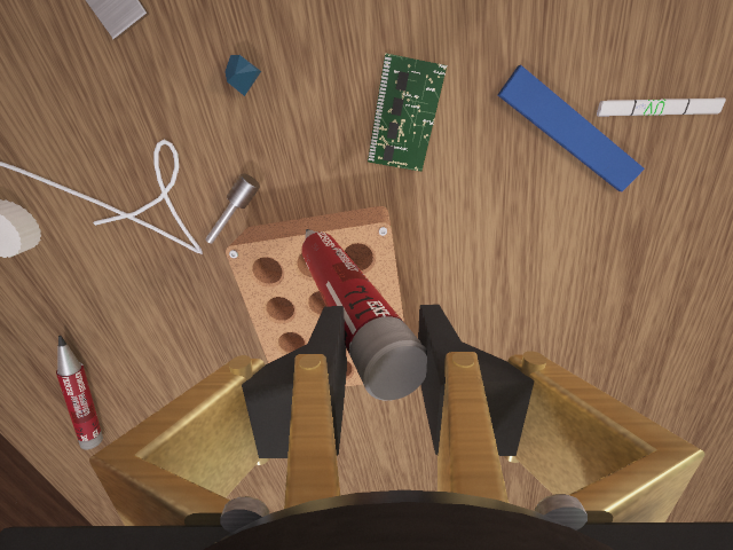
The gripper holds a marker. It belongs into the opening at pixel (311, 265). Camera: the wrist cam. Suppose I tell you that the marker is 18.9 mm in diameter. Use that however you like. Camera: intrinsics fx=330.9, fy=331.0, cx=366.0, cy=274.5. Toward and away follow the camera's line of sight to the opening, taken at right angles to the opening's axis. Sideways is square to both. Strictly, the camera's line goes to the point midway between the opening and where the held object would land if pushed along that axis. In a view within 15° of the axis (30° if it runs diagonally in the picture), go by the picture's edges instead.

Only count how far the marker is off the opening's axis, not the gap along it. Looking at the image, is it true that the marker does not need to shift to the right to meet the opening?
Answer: No

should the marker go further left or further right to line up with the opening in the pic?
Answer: further right

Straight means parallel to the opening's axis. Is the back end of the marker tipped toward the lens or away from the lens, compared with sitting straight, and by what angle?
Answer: Toward the lens, 12°

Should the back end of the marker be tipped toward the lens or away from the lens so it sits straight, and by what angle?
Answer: Away from the lens, 12°

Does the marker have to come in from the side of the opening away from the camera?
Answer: No

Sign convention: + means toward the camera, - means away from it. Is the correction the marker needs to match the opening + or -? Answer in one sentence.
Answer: The correction is -.

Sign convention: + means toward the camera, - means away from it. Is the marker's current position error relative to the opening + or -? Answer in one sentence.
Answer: The error is +.

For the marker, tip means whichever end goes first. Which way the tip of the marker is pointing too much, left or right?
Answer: It points too much to the left.

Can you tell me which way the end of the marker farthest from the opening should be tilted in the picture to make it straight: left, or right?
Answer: Left
